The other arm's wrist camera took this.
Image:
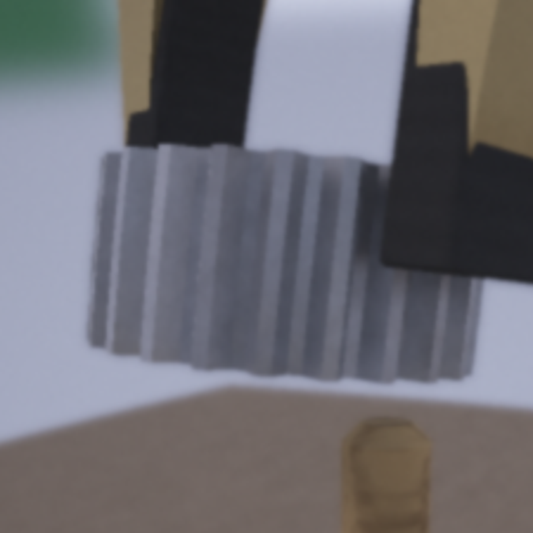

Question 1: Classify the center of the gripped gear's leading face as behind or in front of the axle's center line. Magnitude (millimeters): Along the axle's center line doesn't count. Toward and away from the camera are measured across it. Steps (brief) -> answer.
Leading end at (279, 351), axle at (386, 421)
Gap along the axis ≈ 7.1 mm
Pushed straight on, it lands at (280, 417)
Its miss has a component of 4.4 px away from the viewer
Scale that way ≈ 1.69 px/mm
Offset = 4.4 / 1.69 = 2.6 mm
Answer: 2.6 mm behind
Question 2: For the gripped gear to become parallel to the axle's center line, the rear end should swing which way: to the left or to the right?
Left
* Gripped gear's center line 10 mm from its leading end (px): (289, 257)
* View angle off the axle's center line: 80°
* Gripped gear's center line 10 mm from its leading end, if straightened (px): (279, 257)
